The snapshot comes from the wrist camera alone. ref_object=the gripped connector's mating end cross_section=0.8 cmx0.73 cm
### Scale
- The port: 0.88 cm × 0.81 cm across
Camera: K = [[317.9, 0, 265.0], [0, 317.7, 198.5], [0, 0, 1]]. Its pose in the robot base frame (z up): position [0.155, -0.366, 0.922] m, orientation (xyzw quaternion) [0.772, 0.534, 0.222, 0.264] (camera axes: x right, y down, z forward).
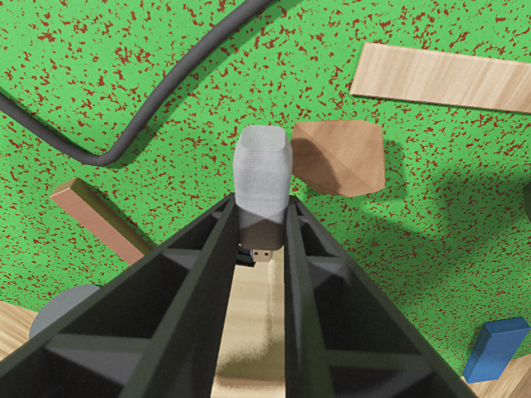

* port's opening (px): (244, 255)
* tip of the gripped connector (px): (261, 253)
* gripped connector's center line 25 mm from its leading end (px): (262, 209)
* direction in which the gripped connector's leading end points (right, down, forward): [-0.02, 0.65, 0.76]
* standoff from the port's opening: 4.7 mm
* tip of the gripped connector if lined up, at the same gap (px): (247, 247)
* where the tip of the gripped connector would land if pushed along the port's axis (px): (258, 261)

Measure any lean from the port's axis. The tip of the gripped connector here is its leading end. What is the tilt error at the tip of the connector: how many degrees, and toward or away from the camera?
15° away from the camera

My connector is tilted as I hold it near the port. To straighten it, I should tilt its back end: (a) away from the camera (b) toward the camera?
a

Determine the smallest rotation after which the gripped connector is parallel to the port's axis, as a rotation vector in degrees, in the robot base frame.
[-6, -7, -17]

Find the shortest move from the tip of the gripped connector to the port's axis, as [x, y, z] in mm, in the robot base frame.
[-3.2, -4.3, -1.5]

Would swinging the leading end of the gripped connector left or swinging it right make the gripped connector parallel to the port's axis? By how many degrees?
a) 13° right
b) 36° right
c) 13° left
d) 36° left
c

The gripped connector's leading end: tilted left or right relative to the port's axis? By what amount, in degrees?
13° right

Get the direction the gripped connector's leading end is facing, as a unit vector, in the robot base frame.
[0.93, -0.33, -0.16]
